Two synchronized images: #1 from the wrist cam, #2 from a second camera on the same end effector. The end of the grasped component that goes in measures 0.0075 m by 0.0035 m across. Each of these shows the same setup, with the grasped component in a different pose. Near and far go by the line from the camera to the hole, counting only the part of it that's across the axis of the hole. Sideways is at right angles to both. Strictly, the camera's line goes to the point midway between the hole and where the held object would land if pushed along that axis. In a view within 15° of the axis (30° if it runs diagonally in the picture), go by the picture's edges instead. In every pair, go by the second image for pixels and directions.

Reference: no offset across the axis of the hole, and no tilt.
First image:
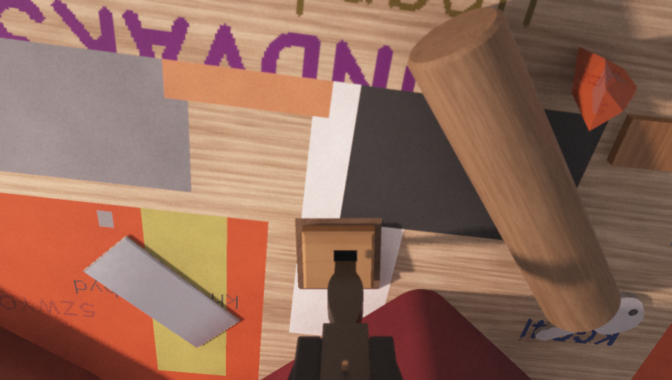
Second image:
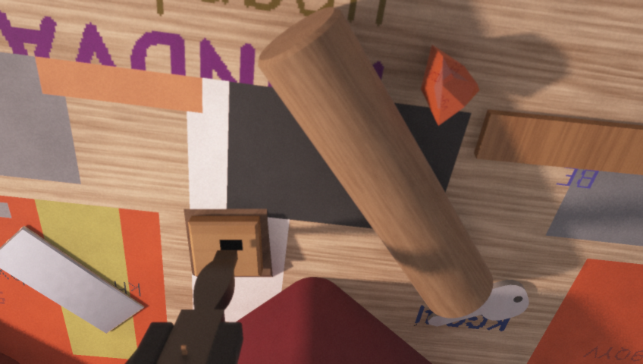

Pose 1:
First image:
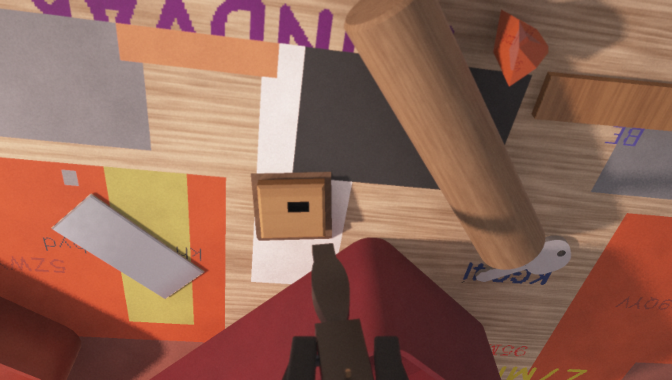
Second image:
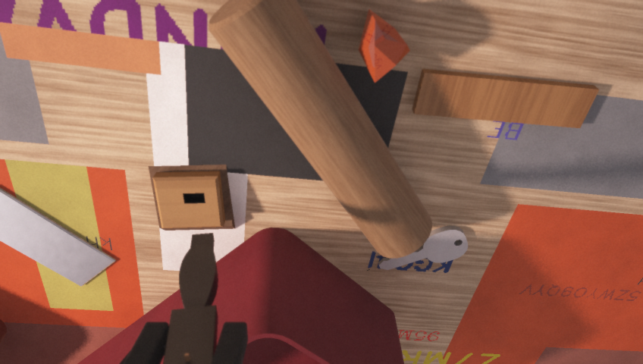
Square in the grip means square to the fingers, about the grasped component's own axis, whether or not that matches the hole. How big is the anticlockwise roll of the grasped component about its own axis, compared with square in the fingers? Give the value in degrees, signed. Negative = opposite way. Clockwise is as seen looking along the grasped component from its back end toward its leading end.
-1
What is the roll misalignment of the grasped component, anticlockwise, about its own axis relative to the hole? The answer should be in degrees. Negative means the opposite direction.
0
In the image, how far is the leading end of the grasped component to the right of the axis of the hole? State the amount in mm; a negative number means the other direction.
8.6
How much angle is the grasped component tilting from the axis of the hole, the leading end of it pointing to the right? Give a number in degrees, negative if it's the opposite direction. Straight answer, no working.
-8
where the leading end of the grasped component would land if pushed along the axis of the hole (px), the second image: [216, 198]
